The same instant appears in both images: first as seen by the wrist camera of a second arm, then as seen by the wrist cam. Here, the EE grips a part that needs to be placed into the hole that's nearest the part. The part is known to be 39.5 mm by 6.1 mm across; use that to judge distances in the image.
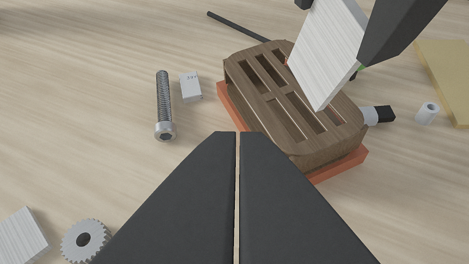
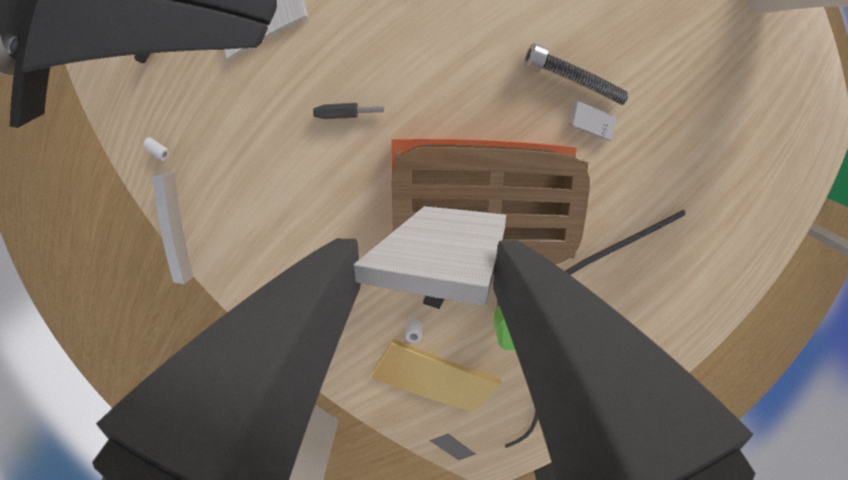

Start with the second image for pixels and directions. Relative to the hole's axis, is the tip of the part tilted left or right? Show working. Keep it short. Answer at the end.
Tip at (464,216)
50 mm back along its center line: (434,258)
If it were straight, that would be at (480,260)
The difference has a component of 43.4 px left
At about 3.07 px/mm, that's 43.4 / 3.07 = 14.1 mm
Its tail end leans asin(14.1 / 50) = 16° that way, so its tip points right
Answer: right
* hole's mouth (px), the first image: (304,111)
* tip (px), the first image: (304,85)
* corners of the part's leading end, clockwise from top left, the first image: (286,62), (294,60), (323,109), (315,112)
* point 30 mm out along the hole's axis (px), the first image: (312,79)
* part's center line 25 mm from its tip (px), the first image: (318,63)
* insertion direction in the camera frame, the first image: [0.04, 0.61, 0.80]
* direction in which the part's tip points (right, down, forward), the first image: [-0.09, 0.37, 0.92]
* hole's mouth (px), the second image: (450,206)
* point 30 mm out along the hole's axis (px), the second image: (454,223)
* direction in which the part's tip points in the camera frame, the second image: [0.31, -0.35, 0.88]
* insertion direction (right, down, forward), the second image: [0.02, -0.35, 0.94]
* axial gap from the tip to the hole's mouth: 20.5 mm
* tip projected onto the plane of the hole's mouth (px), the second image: (459,205)
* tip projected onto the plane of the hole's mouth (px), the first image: (300,106)
